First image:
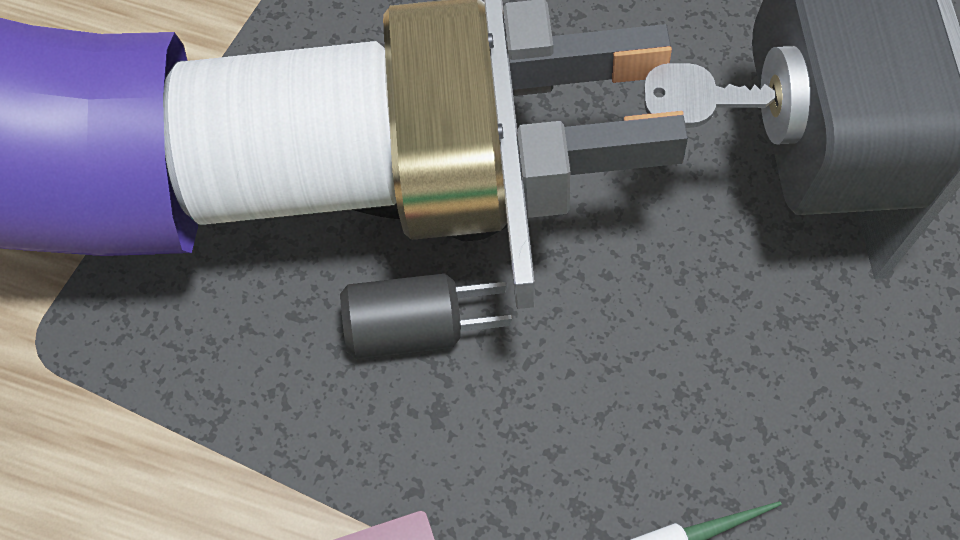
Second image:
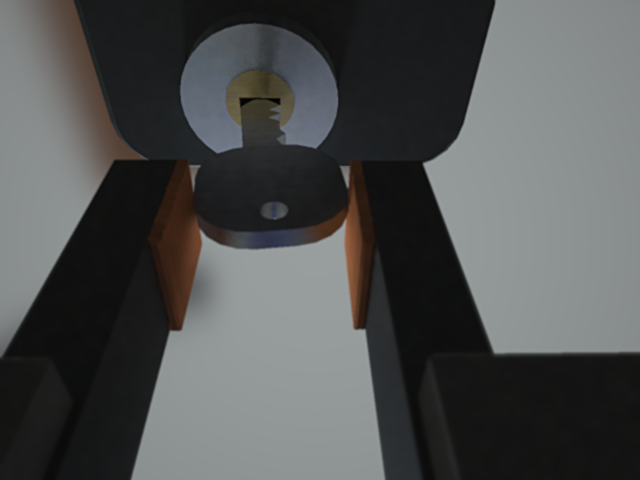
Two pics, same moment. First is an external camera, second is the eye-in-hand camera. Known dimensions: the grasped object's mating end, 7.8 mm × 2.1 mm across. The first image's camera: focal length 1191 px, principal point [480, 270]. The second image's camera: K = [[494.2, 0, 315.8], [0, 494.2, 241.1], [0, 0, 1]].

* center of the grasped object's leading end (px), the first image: [774, 95]
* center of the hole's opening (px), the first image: [775, 95]
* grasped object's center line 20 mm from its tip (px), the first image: [712, 95]
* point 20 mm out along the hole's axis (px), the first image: [714, 99]
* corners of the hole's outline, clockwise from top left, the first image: [773, 83], [778, 104], [776, 108], [772, 87]
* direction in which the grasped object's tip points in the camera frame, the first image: [1.00, 0.01, -0.04]
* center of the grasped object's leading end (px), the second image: [259, 104]
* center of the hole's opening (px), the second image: [260, 103]
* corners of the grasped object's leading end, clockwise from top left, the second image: [253, 99], [265, 99], [266, 109], [254, 109]
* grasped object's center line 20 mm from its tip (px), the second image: [266, 156]
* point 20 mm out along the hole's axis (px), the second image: [253, 162]
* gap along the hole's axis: 0 mm
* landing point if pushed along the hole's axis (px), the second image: [260, 103]
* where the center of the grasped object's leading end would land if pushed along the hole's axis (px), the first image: [775, 95]

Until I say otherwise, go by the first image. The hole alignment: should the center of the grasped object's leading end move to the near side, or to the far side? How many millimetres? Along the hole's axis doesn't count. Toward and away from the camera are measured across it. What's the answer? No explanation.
0 mm

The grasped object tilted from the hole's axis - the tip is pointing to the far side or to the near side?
near side

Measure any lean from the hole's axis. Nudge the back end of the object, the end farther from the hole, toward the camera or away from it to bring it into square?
Toward the camera

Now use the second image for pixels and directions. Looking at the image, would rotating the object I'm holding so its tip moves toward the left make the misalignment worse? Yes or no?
Yes

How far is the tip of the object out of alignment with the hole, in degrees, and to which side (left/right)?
6 degrees, left
